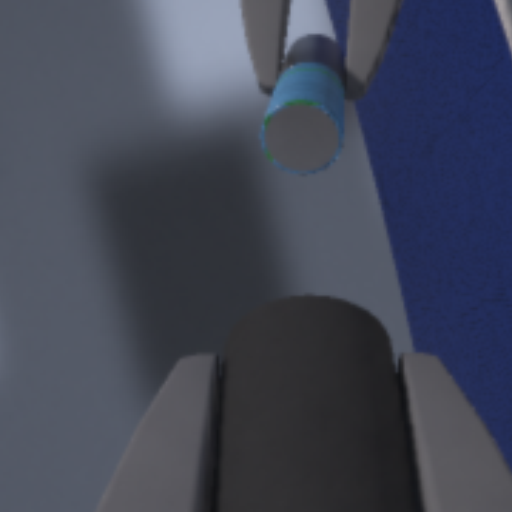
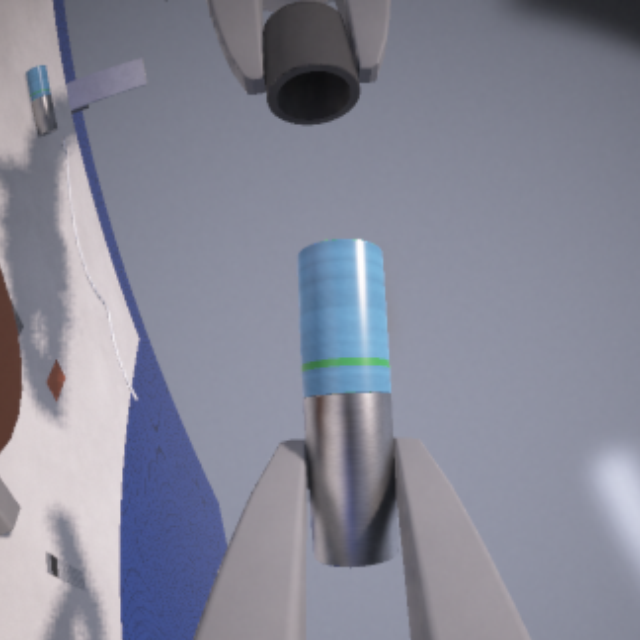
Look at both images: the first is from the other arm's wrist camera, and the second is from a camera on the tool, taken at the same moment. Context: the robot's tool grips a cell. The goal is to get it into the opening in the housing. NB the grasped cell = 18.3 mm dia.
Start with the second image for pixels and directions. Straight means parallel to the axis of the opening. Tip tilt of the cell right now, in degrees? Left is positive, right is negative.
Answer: -5°

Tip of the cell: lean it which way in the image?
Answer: Left

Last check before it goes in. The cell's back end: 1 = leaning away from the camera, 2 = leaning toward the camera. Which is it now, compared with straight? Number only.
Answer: 1

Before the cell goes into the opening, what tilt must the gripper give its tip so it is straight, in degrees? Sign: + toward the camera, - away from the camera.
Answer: -4°

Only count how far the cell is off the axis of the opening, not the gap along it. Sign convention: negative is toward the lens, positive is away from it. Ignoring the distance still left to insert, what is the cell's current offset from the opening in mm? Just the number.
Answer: -7

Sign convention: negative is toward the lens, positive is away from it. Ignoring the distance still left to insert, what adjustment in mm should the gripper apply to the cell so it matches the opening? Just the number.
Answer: 7
